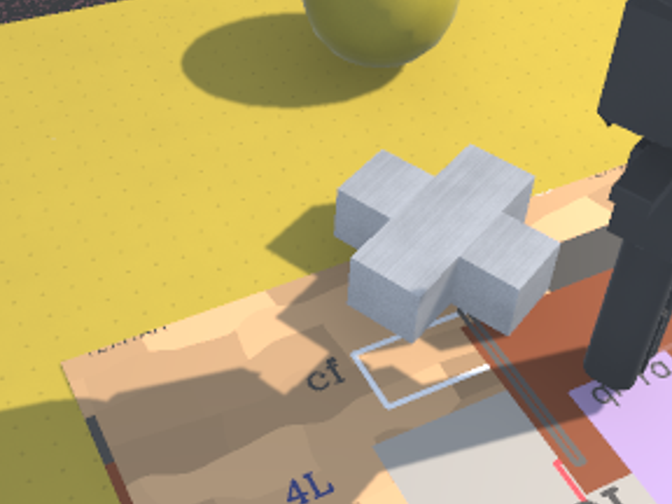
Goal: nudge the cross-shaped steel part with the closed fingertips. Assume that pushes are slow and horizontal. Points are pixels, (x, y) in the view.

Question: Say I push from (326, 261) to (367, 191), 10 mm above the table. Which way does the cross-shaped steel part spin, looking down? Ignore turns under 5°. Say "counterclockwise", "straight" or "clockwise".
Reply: clockwise
